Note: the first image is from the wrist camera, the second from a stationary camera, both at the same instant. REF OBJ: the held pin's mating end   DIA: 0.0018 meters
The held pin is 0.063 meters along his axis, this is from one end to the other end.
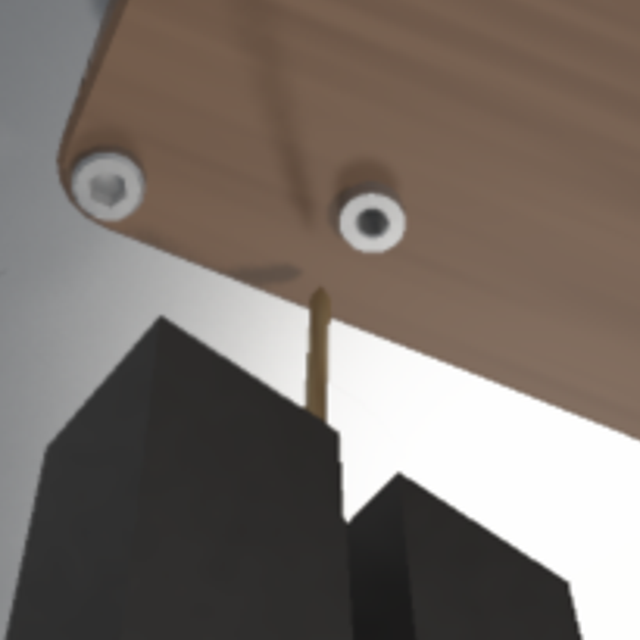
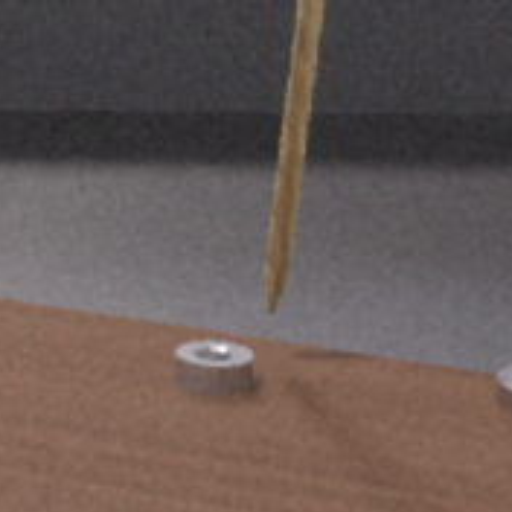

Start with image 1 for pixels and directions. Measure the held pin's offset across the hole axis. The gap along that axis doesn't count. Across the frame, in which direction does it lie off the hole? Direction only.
left
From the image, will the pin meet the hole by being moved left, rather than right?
No
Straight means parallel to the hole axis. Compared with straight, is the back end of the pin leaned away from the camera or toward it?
Toward the camera
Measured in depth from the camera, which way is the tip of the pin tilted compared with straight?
Away from the camera
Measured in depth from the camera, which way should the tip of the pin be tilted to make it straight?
Toward the camera
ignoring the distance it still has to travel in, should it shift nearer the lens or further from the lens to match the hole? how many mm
nearer the lens, 5 mm
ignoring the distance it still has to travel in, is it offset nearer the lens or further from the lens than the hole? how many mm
further from the lens, 5 mm
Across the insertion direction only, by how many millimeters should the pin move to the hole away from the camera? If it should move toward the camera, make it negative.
-5 mm
